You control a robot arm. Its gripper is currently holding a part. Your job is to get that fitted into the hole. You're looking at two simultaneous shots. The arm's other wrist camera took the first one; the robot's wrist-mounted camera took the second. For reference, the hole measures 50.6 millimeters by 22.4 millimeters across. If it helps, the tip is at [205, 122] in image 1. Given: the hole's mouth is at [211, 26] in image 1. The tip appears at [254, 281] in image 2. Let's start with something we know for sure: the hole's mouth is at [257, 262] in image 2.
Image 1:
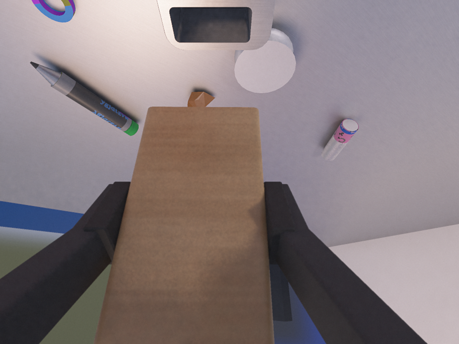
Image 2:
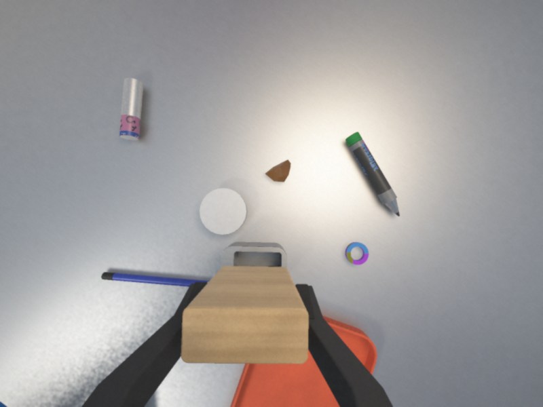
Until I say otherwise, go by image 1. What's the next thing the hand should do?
It's lined up and straight, so guide it straight in.
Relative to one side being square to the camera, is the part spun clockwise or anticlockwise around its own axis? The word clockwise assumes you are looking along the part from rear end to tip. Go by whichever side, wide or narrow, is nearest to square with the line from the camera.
Anticlockwise
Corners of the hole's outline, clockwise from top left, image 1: [167, 7], [252, 7], [249, 42], [175, 42]
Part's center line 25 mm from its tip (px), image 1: [201, 167]
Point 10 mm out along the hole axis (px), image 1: [210, 35]
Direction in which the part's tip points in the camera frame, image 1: [0.01, -0.88, 0.47]
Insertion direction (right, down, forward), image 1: [0.00, -0.88, 0.48]
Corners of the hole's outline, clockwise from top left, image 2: [233, 251], [281, 252], [281, 273], [233, 272]
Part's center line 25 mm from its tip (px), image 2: [252, 290]
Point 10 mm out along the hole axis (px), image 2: [257, 264]
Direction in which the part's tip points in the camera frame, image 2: [-0.03, 0.06, 1.00]
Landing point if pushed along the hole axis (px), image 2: [257, 262]
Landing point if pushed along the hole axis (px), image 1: [211, 26]
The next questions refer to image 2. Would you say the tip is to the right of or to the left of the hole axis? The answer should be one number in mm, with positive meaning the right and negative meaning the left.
0
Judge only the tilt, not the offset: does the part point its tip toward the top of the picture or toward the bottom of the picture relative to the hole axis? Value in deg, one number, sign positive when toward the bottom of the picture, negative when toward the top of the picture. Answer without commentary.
0
